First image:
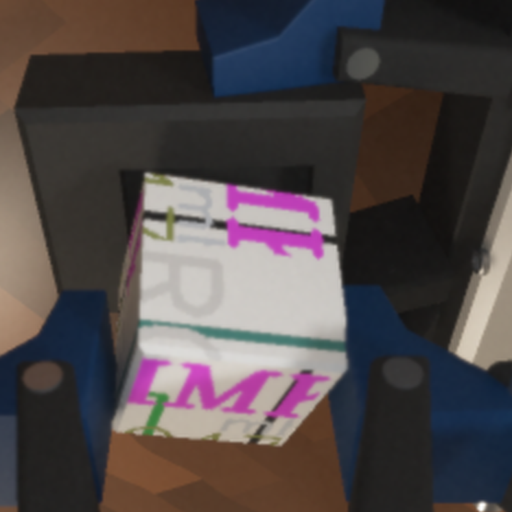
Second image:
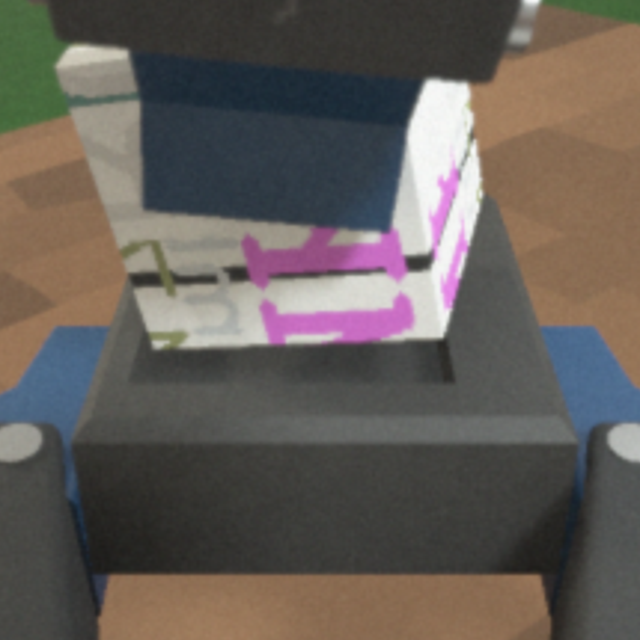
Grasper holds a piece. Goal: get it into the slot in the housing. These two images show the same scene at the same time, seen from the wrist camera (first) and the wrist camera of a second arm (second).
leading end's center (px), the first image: (217, 238)
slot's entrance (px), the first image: (217, 240)
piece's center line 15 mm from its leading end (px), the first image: (219, 321)
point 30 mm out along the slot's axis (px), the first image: (220, 389)
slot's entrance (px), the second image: (295, 302)
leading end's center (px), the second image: (330, 273)
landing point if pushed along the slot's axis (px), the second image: (330, 302)
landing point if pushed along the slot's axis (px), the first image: (217, 224)
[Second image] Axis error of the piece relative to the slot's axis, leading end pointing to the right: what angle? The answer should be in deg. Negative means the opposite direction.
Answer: +12
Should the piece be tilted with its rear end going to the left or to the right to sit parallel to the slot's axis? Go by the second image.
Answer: right
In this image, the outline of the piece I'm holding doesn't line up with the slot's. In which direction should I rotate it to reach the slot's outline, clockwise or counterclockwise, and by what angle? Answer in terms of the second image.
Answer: Counterclockwise, 14°.
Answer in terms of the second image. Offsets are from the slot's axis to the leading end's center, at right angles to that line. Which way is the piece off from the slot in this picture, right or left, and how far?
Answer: Right, 3.5 mm
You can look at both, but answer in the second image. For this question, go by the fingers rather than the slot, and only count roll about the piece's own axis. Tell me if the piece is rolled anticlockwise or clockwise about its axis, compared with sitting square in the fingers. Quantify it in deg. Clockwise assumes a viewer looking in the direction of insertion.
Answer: 14° clockwise
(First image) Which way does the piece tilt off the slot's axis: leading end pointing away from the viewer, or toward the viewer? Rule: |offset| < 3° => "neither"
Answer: toward
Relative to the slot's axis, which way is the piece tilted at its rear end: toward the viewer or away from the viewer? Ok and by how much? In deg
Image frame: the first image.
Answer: 12° away
